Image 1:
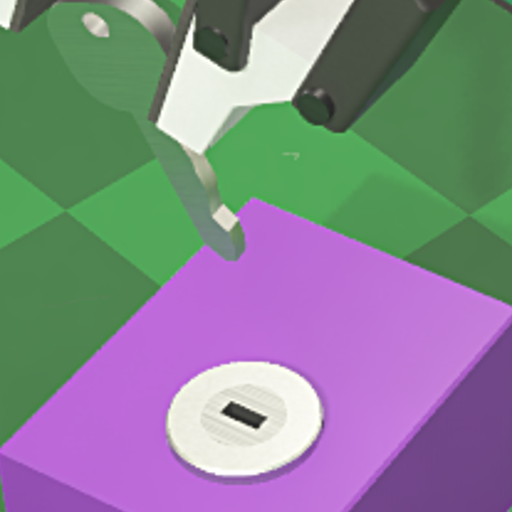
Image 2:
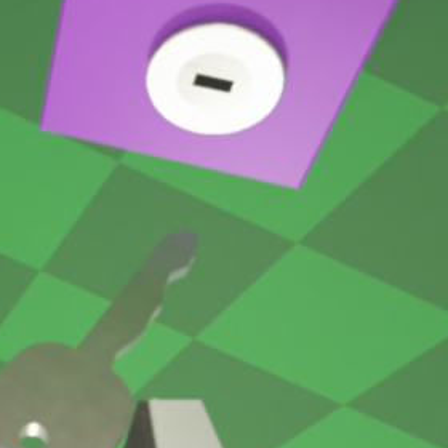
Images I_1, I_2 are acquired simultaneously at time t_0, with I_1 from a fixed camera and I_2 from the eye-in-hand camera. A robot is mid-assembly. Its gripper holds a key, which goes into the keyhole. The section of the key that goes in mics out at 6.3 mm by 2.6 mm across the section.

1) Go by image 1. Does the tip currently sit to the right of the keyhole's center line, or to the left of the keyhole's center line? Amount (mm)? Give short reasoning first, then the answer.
Tip at (236, 254), keyhole at (244, 415)
Gap along the axis ≈ 33.7 mm
Pushed straight in, it lands at (249, 425)
Its miss has a component of 4.8 px to the right
Scale that way ≈ 7.1 px/mm
Offset = 4.8 / 7.1 = 0.7 mm
Answer: 0.7 mm right
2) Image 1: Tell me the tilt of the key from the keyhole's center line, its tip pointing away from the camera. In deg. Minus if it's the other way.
-8
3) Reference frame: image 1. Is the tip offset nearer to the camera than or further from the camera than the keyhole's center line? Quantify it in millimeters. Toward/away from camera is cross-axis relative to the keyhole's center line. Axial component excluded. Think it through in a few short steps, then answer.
Image 1: tip at (236, 254), keyhole at (244, 415)
Image 2: tip at (191, 237), keyhole at (213, 83)
Let g be the gap along the axis, d the offset away from image 1's camera, and s the offset to the right in image 1
s ≈ 0.7 mm
In image 1 it looks 21.8 mm out along the axis: 0.69 g + 0.72 d = 21.8
In image 2 it looks 22.2 mm out along the axis: 0.63 g - 0.66 d - 0.41 s = 22.2
Solving: g = 33.6 mm, d = -2.0 mm
Answer: 2.0 mm nearer
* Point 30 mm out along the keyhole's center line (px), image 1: (231, 264)
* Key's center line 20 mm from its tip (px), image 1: (175, 144)
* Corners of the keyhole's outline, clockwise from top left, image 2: (196, 72), (235, 80), (230, 94), (191, 85)
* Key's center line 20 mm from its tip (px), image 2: (119, 329)
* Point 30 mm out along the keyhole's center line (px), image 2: (185, 211)
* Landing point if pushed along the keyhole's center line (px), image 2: (221, 90)
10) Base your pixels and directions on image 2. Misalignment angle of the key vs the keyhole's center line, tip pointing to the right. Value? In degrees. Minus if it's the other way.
21
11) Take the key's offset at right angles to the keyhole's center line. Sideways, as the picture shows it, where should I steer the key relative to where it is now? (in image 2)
Further left
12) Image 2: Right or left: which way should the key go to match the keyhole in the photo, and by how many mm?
Left, 1.6 mm
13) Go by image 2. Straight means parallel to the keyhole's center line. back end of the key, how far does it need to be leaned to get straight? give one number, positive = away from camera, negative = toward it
-4°
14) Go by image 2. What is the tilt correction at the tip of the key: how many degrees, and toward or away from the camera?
4° away from the camera
